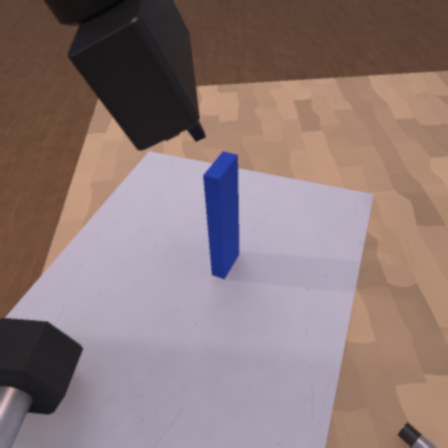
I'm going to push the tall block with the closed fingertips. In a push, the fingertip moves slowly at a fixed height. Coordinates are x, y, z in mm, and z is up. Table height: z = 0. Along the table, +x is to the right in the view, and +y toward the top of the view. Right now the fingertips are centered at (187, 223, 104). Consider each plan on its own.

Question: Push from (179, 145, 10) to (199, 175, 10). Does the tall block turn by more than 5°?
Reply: No

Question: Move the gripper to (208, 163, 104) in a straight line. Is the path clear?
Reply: No
